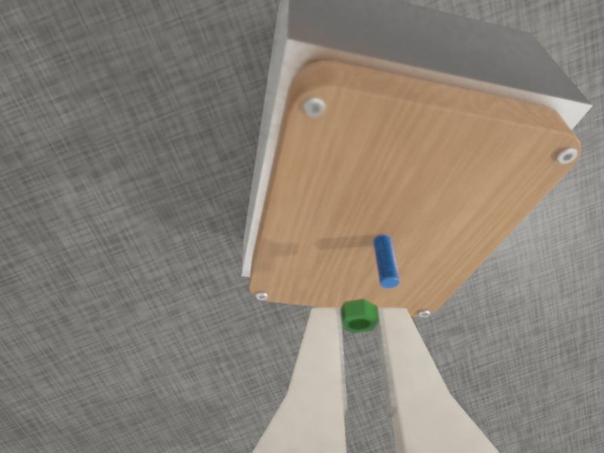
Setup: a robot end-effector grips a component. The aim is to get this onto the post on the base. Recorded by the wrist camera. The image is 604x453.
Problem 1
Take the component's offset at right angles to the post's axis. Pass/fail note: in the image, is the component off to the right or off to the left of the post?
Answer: Off to the left
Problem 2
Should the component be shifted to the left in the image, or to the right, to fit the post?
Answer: It should be shifted to the right.
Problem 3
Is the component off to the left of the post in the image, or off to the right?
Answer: It's off to the left.
